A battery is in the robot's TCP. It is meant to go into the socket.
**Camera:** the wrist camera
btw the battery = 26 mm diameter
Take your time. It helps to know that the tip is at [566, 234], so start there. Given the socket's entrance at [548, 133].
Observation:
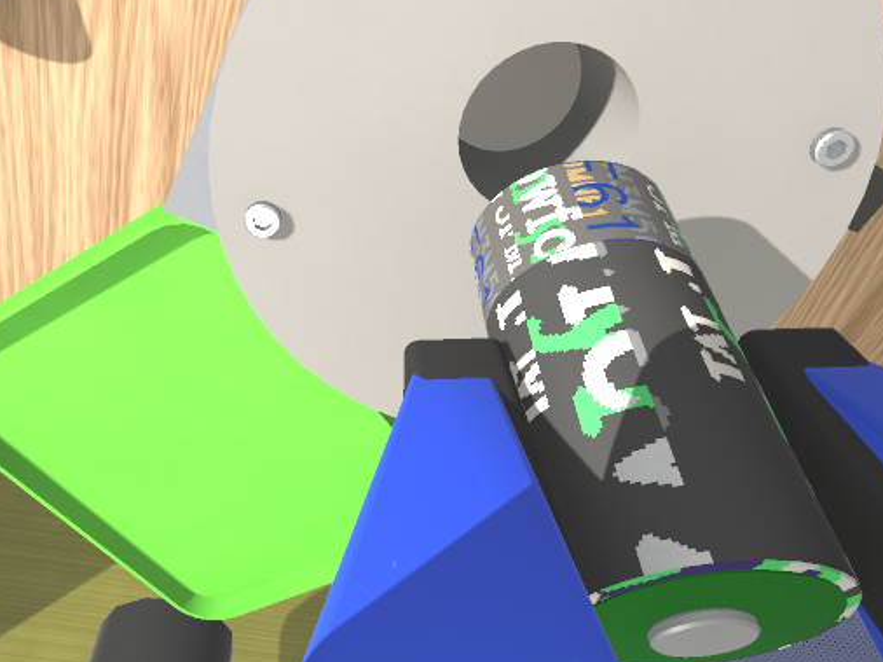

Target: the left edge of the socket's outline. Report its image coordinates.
[458, 133]

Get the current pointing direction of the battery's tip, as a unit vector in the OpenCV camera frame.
[-0.01, -0.71, 0.70]

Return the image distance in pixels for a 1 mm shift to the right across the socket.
6.8

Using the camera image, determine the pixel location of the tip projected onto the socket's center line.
[578, 172]

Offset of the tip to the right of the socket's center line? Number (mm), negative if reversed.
0

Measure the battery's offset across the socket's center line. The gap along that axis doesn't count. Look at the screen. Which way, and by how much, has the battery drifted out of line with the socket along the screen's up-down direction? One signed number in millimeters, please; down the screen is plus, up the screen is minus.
+9 mm

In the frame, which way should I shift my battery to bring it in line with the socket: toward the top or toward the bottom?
top

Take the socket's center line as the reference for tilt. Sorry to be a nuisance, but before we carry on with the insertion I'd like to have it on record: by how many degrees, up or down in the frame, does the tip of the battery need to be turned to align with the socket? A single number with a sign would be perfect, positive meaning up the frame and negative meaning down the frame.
-17°

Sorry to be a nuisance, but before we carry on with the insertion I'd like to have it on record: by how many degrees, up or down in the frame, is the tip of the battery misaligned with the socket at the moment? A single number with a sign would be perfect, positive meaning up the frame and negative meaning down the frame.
+17°

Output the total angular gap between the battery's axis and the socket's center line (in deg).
17°
